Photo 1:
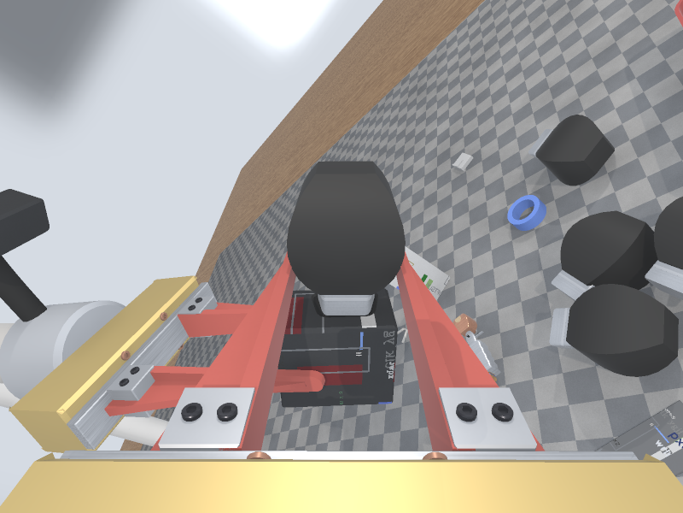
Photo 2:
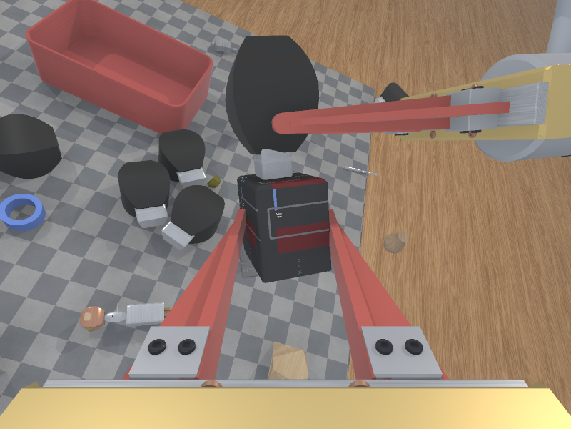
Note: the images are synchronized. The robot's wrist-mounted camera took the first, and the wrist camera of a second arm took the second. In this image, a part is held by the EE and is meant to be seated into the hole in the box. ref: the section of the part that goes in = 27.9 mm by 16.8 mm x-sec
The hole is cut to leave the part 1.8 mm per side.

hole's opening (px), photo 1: (345, 303)
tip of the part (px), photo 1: (346, 305)
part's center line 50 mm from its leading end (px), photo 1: (345, 206)
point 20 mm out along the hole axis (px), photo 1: (345, 267)
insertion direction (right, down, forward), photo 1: [0.01, 0.89, 0.45]
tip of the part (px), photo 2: (273, 176)
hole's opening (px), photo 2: (269, 176)
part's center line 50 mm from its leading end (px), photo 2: (266, 78)
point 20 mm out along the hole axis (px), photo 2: (266, 139)
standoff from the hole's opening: 0.1 mm
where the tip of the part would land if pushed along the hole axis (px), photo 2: (273, 176)
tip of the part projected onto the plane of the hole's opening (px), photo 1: (346, 306)
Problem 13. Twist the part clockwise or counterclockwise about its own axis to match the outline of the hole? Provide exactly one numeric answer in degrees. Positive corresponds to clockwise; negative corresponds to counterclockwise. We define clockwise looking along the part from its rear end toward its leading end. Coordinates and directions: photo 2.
-3
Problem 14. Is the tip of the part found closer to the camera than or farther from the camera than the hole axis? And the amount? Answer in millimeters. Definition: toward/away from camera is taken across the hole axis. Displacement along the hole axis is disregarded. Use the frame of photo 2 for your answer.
farther, 0.8 mm
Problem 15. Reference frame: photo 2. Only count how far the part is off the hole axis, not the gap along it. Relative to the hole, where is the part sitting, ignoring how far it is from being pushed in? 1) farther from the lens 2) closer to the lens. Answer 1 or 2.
1
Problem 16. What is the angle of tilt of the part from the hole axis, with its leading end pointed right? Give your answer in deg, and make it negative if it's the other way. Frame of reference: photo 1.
0
